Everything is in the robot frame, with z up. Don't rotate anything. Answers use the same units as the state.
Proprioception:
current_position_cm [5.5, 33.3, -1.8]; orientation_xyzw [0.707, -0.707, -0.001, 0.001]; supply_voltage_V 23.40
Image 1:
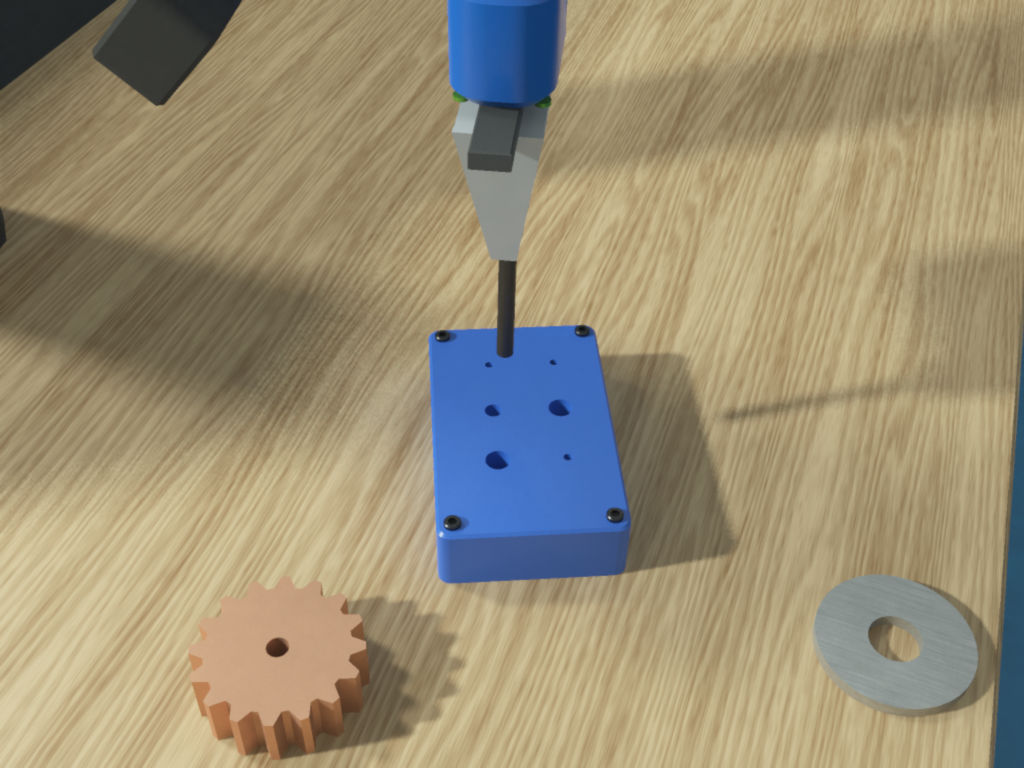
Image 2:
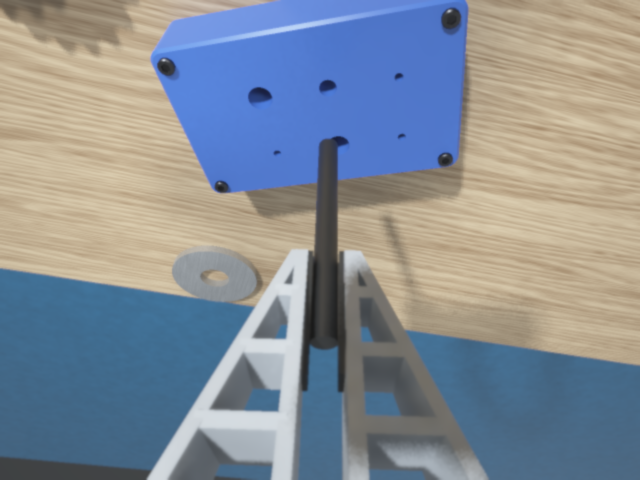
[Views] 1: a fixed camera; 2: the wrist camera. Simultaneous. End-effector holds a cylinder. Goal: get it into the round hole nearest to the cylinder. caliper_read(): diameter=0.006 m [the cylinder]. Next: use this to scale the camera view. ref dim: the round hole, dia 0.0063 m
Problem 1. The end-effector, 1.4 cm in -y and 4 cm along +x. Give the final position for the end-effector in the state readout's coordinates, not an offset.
[9.5, 31.9, -1.8]
